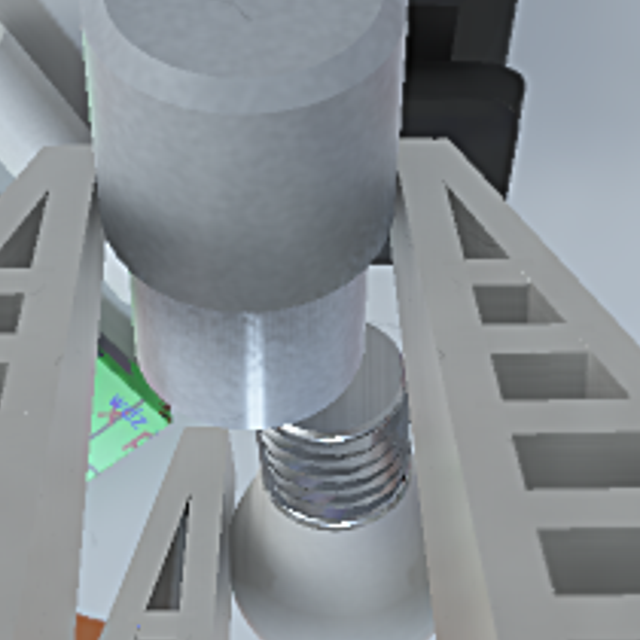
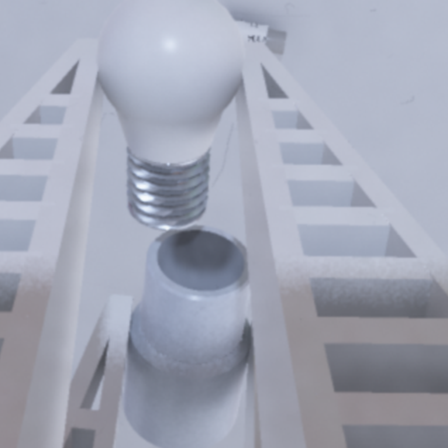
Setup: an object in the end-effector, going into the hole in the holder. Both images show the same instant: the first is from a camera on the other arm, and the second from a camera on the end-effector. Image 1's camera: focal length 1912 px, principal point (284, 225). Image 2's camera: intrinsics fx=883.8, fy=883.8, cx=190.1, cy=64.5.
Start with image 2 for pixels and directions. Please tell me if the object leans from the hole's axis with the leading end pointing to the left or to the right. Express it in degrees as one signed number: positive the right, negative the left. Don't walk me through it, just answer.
4
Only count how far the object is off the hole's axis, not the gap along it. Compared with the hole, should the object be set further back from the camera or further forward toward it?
Further forward
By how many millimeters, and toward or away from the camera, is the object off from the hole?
2 mm away from the camera.
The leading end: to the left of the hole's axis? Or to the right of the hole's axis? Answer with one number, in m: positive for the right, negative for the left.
-0.006
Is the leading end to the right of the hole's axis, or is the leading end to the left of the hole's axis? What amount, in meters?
Left, 0.006 m
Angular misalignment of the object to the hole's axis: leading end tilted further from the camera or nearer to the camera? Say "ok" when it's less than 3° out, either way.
ok
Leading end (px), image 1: (328, 372)
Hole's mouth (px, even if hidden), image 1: (249, 341)
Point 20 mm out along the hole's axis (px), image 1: (252, 504)
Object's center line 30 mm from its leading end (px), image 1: (347, 588)
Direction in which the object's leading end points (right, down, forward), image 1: [-0.07, -0.67, -0.74]
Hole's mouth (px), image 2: (200, 259)
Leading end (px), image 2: (167, 206)
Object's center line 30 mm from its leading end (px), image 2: (171, 23)
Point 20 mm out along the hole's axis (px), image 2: (216, 149)
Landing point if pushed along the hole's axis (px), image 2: (163, 243)
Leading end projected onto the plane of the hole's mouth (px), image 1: (330, 311)
